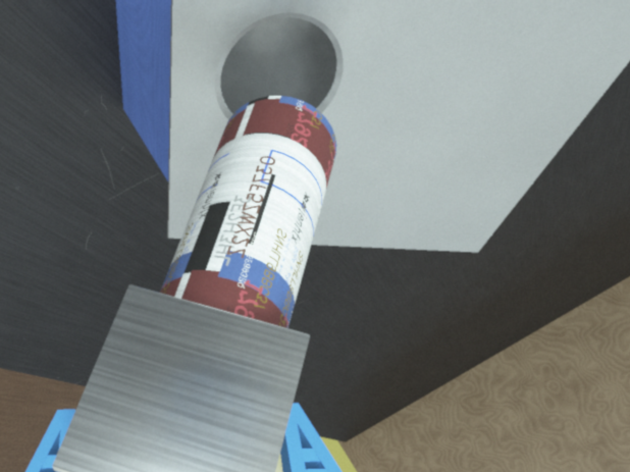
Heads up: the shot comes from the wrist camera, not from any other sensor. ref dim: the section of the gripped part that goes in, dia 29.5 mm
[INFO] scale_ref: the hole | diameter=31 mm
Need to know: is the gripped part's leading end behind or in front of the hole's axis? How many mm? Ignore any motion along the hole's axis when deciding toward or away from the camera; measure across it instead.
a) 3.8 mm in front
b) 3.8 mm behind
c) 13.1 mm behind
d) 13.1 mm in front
b
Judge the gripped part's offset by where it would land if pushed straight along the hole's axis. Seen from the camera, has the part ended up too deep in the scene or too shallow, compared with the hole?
Too deep
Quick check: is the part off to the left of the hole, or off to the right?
It's off to the left.
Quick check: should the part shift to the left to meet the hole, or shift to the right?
It should shift to the right.
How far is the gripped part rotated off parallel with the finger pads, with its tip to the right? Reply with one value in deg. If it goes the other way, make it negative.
20
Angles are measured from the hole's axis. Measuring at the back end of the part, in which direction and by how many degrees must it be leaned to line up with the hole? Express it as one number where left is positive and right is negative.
-15°
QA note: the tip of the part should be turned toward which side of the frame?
Left
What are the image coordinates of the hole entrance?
(277, 81)
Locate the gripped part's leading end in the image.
(277, 148)
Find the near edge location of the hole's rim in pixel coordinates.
(274, 21)
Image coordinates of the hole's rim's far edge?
(279, 131)
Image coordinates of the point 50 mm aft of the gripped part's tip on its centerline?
(225, 304)
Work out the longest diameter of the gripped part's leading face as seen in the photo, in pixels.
114 px
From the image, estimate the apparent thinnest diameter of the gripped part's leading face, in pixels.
96 px
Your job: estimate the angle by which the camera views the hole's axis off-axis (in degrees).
33°
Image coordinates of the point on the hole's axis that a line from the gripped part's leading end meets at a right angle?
(279, 135)
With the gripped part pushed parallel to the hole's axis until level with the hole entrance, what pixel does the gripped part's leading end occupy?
(275, 94)
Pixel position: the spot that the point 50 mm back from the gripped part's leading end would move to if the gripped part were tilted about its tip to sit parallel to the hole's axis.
(284, 305)
